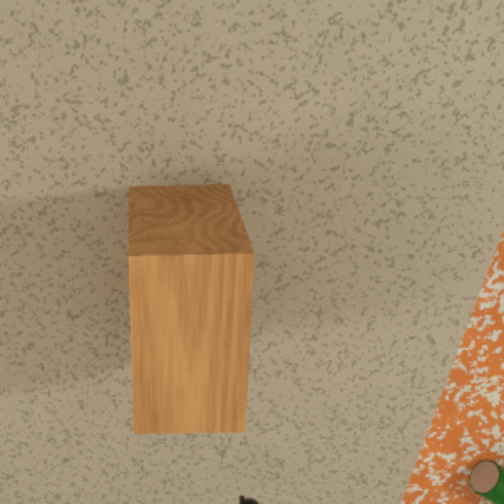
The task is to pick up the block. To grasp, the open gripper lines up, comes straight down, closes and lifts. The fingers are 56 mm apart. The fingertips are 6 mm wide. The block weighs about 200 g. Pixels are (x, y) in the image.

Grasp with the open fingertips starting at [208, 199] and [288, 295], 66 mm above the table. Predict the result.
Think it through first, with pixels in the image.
Way in: clear.
The fingers overlap it by 11 mm from their tips.
They meet a corner or a slope.
That's too steep for friction to hold.
Answer: It slips out as the fingers close.
